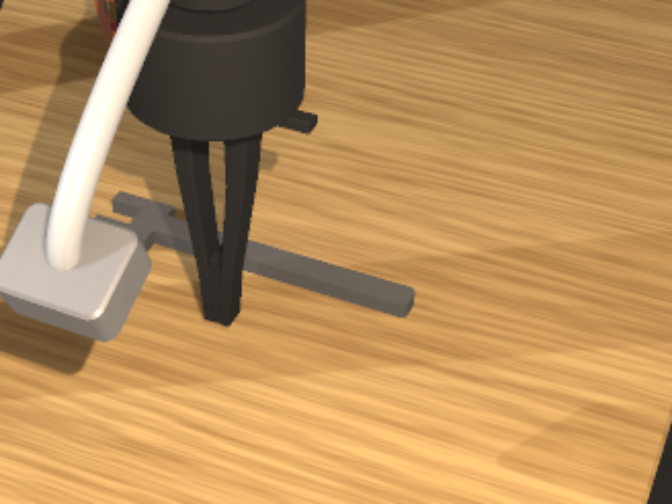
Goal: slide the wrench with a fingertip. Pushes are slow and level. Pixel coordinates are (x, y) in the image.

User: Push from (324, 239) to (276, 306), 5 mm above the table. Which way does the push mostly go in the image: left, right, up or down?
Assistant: down

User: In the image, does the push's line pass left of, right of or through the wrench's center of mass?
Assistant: Right of it

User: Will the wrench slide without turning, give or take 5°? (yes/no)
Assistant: no
